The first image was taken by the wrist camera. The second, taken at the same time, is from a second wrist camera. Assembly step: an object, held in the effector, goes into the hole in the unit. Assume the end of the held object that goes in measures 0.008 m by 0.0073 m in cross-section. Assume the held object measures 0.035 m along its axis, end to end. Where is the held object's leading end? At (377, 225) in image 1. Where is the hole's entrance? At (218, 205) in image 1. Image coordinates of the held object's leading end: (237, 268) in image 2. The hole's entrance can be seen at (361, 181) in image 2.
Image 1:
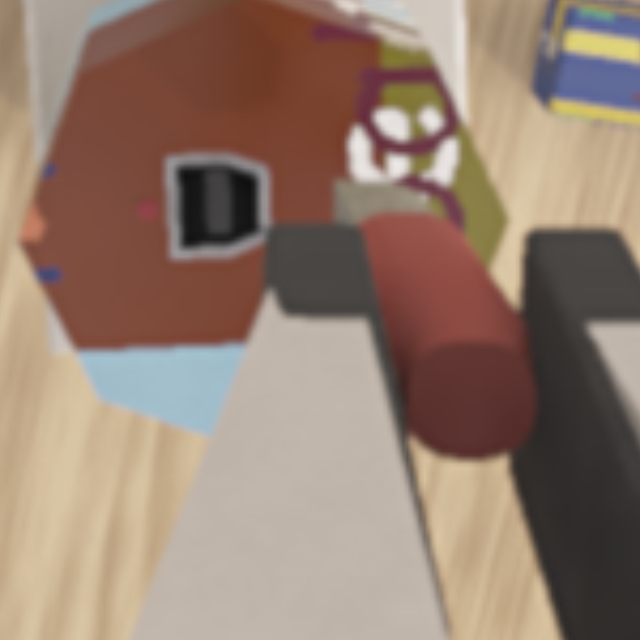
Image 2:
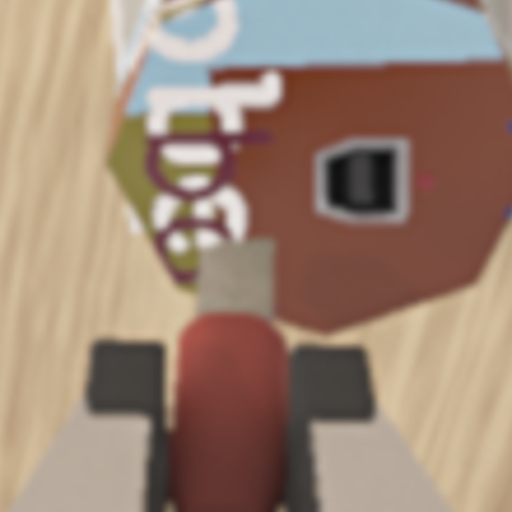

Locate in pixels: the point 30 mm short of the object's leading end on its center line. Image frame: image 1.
(454, 369)

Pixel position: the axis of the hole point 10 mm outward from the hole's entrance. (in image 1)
(222, 250)

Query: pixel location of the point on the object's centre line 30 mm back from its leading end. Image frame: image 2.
(225, 492)

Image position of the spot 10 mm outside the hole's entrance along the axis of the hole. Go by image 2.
(367, 232)

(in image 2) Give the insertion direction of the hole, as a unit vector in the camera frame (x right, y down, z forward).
[0.10, -0.43, 0.90]

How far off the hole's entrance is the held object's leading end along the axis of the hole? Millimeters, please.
12.2 mm

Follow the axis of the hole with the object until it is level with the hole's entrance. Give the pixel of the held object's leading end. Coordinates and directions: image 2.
(237, 204)

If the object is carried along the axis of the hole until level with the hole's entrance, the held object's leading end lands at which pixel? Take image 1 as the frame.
(358, 172)

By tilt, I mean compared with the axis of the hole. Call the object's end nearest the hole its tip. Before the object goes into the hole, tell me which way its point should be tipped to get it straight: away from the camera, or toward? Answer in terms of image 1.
Toward

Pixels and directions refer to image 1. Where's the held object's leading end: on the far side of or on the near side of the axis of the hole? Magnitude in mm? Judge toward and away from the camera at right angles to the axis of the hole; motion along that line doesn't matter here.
near side, 0.6 mm

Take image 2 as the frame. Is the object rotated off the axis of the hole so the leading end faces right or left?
right

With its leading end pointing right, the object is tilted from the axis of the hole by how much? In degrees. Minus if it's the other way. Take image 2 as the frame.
2
